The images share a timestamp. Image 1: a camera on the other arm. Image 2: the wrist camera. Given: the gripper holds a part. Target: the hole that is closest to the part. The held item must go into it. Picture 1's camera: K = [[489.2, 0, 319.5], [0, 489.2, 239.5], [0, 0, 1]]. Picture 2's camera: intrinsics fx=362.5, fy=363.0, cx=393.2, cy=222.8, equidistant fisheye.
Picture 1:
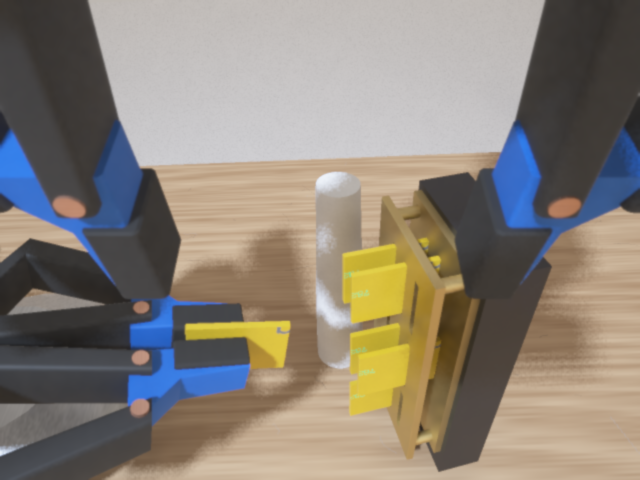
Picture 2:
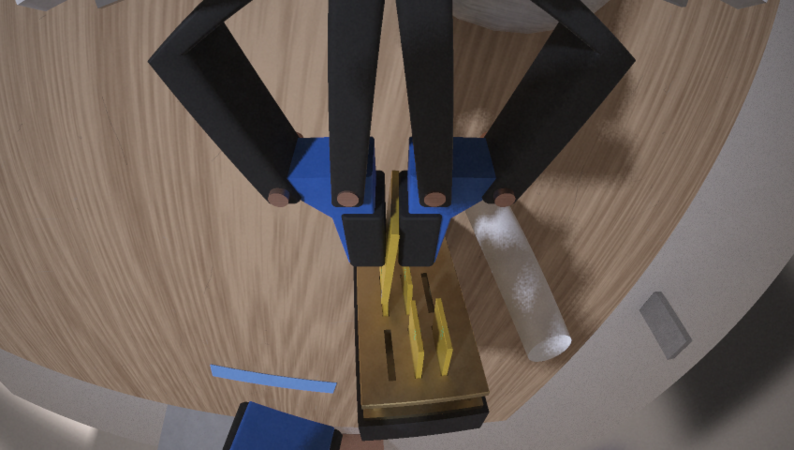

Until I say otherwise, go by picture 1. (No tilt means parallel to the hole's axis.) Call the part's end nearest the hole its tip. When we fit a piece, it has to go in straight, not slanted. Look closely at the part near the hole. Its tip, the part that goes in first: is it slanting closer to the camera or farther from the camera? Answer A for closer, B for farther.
B
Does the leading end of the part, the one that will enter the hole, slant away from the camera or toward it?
away
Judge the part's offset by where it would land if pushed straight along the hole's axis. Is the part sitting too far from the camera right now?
Yes
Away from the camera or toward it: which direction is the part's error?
Away from the camera.
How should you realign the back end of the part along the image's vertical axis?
Tilt it down
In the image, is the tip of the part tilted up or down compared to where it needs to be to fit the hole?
down
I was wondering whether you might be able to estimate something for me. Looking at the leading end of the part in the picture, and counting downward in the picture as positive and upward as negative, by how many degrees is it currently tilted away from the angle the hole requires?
+10°
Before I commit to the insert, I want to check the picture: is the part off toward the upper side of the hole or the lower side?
It's off toward the lower side in the picture.
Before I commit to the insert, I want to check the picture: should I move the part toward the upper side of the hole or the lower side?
Move it toward the upper side in the picture.
